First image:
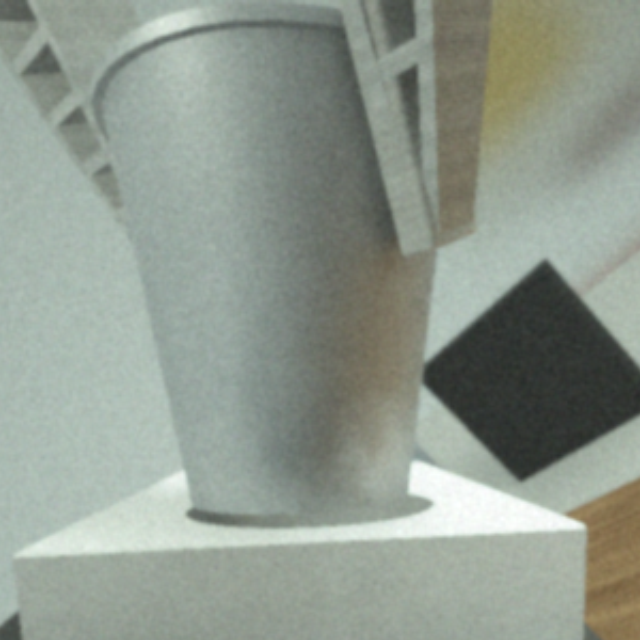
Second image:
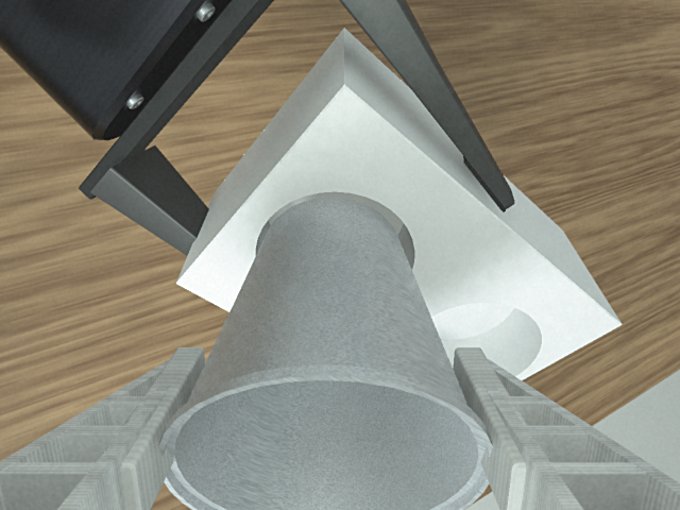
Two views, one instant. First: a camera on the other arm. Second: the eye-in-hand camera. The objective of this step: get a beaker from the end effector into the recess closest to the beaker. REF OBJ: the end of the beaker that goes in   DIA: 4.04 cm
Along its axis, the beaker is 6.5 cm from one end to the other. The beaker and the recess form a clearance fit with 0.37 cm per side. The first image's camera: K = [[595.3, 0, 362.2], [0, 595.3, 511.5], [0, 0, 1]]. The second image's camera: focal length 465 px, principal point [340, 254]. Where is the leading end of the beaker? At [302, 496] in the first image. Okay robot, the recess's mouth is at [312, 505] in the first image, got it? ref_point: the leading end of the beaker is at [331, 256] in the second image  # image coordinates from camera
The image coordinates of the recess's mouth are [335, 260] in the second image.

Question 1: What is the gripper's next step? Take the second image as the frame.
Move the beaker 3.3 mm away from the camera. Then slide it straight in.
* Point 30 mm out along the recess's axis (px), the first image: [305, 347]
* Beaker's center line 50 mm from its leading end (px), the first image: [287, 216]
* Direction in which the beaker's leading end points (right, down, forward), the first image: [0.03, 0.99, 0.16]
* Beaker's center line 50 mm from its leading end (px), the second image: [328, 405]
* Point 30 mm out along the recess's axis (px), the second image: [333, 336]
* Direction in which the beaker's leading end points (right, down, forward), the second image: [0.00, -0.62, 0.78]
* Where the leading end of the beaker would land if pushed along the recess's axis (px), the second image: [331, 251]
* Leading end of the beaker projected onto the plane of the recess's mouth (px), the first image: [302, 507]
